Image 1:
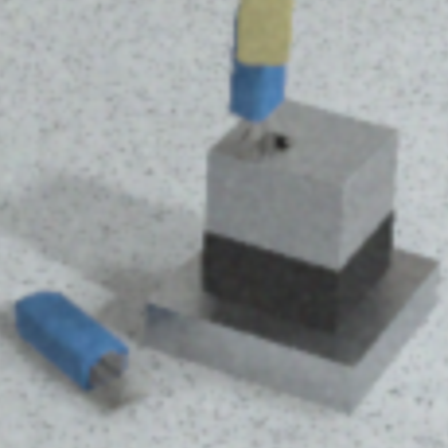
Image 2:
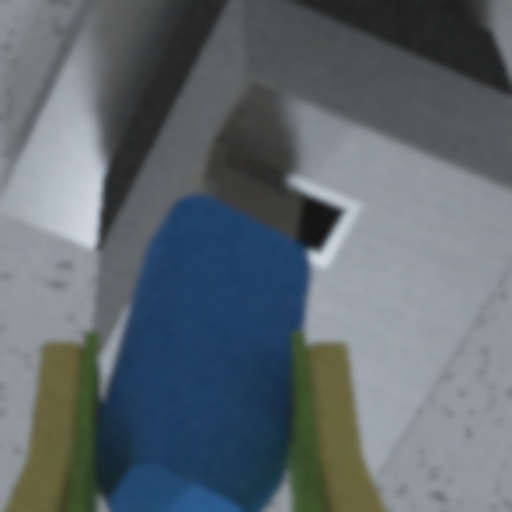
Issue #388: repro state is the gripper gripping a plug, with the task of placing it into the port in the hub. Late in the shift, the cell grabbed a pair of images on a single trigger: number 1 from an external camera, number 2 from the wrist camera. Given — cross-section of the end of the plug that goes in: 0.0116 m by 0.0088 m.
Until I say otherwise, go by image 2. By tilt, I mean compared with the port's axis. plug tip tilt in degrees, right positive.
8

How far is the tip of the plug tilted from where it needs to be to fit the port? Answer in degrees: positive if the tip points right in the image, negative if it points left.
+8°

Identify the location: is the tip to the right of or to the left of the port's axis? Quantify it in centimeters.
left, 0.5 cm

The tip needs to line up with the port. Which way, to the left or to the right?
right

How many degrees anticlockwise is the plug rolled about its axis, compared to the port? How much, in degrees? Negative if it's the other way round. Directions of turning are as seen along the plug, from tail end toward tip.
-3

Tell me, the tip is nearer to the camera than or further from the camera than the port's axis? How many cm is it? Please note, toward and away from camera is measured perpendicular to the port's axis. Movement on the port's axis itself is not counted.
nearer, 0.5 cm

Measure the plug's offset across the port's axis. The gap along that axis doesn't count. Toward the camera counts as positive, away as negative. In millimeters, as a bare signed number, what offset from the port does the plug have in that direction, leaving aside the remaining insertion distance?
5
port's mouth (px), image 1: (269, 143)
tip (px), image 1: (253, 147)
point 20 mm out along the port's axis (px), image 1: (272, 82)
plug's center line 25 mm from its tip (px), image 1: (258, 76)
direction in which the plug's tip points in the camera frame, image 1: [-0.11, 0.85, 0.51]
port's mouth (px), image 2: (288, 213)
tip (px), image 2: (244, 184)
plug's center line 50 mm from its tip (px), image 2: (182, 478)
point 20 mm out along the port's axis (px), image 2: (297, 311)
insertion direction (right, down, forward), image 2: [0.00, -0.42, 0.91]
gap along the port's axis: 0.1 cm
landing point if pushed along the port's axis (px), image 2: (244, 178)
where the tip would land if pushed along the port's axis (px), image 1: (253, 151)

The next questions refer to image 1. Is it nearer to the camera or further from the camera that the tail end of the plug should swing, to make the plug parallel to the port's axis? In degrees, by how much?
further, 8°

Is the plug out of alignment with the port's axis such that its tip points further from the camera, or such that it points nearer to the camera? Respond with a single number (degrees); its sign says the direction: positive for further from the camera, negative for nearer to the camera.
8
